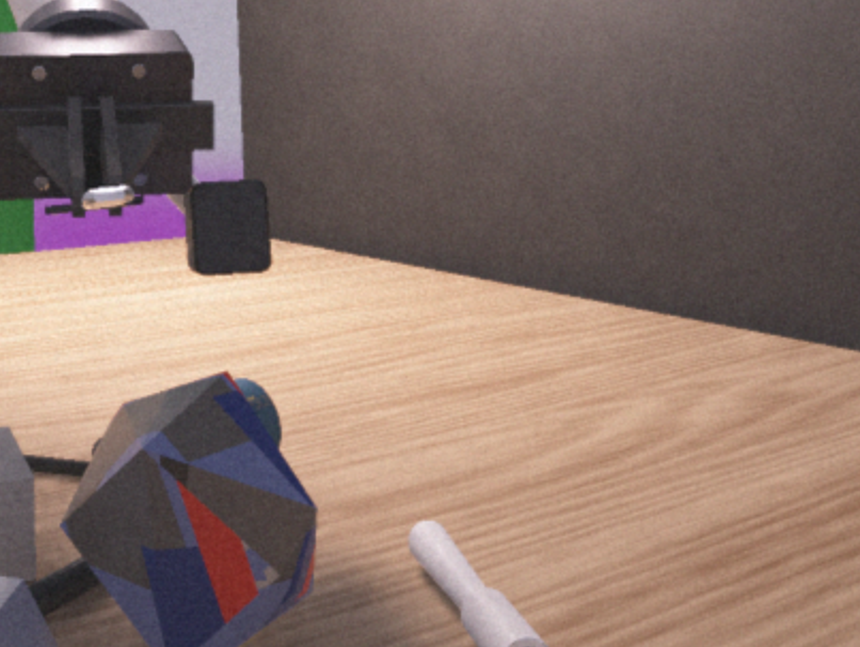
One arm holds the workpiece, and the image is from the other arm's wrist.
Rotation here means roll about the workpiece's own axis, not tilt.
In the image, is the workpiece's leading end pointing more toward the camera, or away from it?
Toward
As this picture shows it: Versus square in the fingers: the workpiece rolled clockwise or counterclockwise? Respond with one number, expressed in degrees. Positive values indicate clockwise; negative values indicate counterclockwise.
-4
